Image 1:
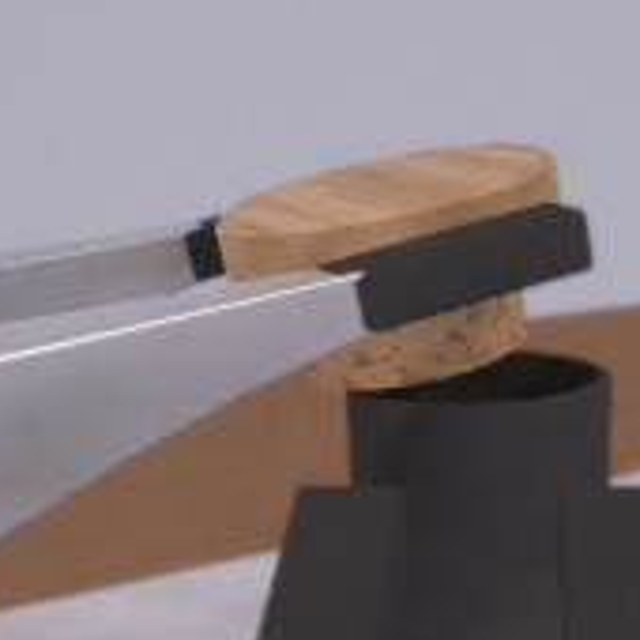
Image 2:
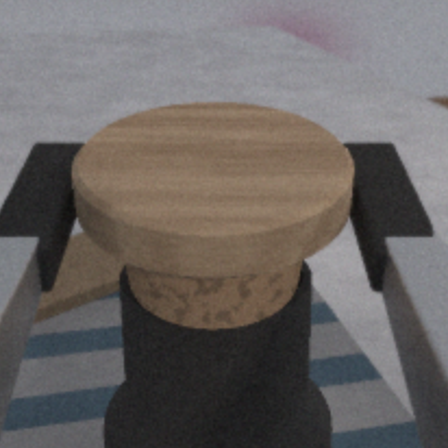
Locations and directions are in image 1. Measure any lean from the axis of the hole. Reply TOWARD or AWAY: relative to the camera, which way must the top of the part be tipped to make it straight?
AWAY

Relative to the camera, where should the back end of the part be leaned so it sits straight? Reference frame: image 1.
Away from the camera

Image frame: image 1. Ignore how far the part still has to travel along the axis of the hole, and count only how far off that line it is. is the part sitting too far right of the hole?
no

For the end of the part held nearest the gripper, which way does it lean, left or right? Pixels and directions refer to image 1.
left

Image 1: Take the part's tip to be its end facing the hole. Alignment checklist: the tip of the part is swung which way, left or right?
right

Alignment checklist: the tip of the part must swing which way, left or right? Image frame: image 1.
left

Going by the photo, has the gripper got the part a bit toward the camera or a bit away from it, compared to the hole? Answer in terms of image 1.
A bit toward the camera, 3.4 mm.

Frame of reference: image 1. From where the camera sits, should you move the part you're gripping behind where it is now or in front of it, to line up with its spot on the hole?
Behind
